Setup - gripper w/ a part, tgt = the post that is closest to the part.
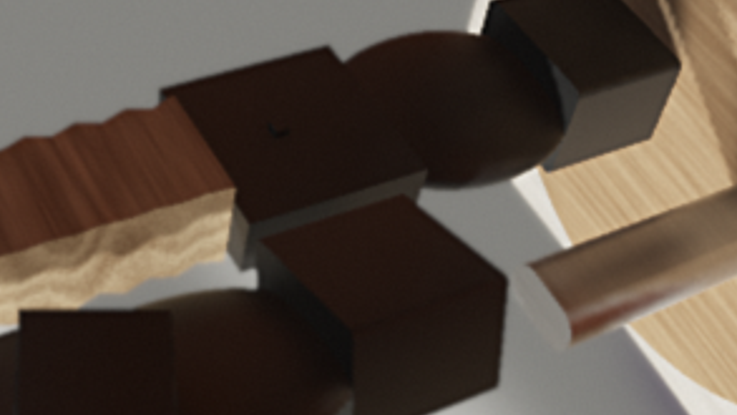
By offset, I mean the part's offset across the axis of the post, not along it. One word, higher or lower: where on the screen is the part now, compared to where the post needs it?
higher

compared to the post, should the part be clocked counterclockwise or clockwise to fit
clockwise

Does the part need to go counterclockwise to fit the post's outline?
No
